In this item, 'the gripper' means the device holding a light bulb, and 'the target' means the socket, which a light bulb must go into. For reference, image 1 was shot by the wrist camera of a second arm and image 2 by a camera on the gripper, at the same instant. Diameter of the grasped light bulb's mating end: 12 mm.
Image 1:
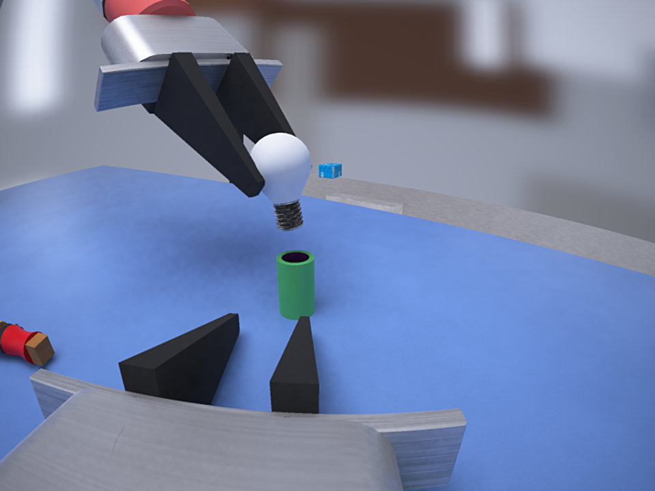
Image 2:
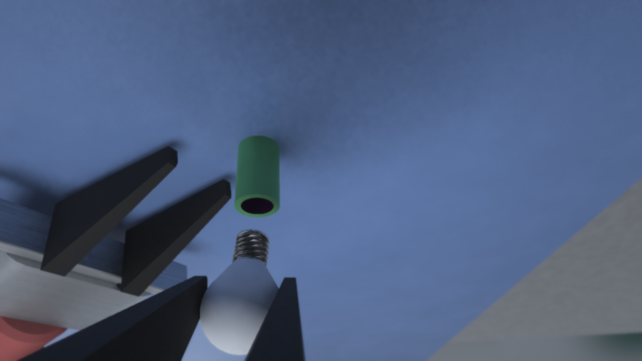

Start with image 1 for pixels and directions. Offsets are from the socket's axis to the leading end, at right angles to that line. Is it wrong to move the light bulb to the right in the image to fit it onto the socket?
No
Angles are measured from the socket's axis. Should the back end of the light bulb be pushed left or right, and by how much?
Right, 8°
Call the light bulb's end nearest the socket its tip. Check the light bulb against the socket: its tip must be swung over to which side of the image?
Left
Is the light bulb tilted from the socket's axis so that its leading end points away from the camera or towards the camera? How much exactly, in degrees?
Towards, 2 deg
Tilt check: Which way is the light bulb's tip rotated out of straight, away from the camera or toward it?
The tip is rotated 2° toward the camera.
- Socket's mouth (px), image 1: (295,257)
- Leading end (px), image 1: (290,226)
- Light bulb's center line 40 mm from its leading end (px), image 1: (274,134)
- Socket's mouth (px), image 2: (257,206)
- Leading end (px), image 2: (253,238)
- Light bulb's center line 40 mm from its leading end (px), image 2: (236,350)
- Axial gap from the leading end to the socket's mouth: 14 mm
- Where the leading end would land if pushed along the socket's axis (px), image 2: (254,204)
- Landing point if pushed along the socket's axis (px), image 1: (291,257)
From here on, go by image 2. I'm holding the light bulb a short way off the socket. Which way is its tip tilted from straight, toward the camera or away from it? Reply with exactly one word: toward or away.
away
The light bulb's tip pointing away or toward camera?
away
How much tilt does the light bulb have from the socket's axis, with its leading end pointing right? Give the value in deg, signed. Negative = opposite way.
5
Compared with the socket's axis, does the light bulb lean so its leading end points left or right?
Right
